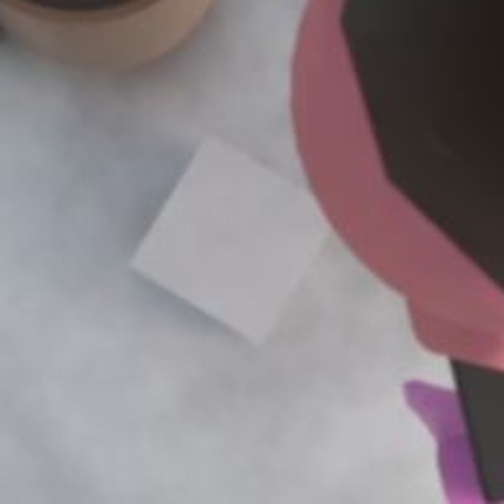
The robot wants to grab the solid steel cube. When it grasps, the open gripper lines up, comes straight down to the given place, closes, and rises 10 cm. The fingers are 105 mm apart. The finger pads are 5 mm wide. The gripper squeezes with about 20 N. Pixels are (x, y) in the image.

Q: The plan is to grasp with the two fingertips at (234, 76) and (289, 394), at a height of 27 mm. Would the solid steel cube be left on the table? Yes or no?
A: Yes
